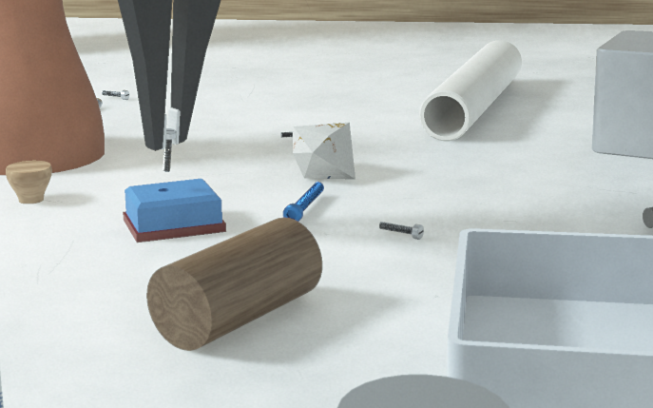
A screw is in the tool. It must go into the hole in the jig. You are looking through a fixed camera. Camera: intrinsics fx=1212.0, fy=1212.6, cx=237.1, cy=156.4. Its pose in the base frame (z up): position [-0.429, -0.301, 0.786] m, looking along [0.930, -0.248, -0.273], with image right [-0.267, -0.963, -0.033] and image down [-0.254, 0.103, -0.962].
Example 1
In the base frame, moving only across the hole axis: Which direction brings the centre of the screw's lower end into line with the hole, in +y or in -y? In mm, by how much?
+y, 1 mm
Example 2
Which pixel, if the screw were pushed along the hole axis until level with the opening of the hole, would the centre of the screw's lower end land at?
(167, 190)
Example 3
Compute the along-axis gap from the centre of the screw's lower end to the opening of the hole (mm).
8 mm
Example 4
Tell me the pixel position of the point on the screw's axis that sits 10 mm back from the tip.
(168, 147)
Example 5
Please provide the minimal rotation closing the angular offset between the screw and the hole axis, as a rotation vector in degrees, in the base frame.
[-4, 9, 0]
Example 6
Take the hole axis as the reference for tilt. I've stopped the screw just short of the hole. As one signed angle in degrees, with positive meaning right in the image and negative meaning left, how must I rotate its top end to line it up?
-6°
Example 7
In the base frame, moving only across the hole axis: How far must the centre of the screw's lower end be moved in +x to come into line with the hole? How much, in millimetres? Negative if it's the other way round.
1
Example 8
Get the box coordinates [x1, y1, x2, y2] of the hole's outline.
[158, 188, 169, 191]
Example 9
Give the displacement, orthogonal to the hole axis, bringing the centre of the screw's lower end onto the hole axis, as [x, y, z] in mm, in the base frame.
[0.6, 1.4, 0.0]
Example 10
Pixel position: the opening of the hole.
(163, 190)
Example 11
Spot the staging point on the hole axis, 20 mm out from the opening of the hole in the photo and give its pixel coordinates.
(161, 141)
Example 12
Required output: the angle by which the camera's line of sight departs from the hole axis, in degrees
73°
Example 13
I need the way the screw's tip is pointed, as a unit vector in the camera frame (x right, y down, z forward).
[-0.08, 0.91, 0.40]
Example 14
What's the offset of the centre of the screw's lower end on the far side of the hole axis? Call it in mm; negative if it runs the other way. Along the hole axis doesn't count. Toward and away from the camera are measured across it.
0
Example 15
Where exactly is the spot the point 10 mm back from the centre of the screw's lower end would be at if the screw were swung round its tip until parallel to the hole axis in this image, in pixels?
(165, 146)
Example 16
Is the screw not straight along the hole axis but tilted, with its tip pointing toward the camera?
No
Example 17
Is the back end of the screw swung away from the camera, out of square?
No
